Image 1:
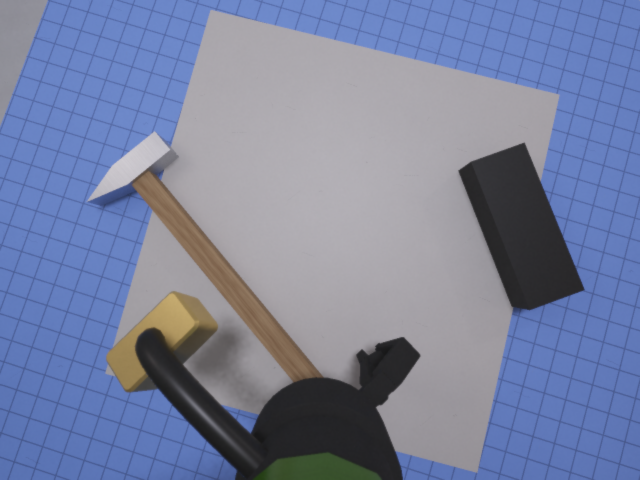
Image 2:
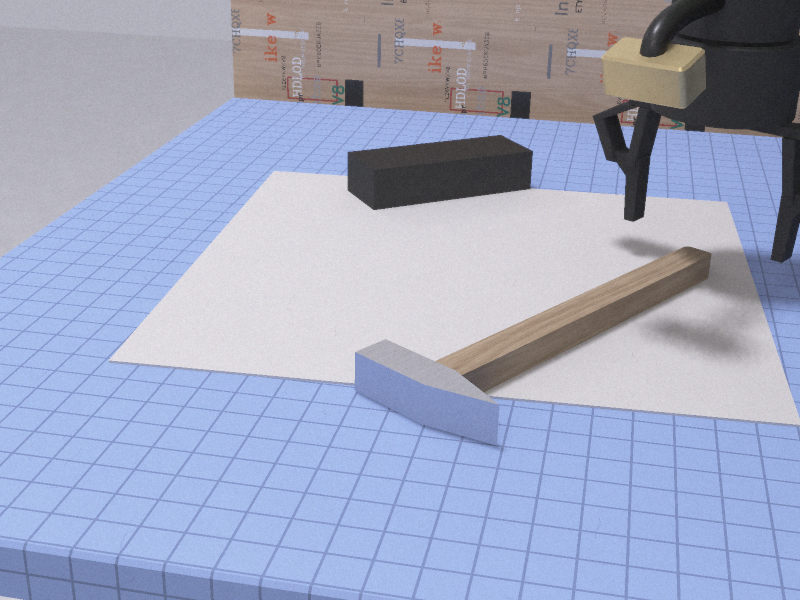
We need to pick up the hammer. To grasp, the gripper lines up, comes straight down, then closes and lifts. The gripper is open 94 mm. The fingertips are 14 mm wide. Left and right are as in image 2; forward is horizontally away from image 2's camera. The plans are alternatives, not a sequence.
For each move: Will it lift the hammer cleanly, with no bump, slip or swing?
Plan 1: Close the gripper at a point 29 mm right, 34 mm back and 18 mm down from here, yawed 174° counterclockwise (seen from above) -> No.
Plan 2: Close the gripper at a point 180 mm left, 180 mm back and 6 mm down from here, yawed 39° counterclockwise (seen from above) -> Yes.
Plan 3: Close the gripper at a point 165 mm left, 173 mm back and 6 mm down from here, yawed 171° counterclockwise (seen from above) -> No.
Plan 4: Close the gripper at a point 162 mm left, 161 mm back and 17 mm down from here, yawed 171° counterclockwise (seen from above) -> Yes.
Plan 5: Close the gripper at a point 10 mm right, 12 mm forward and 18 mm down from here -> No.
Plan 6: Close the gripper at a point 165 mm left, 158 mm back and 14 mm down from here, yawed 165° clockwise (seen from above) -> Yes.
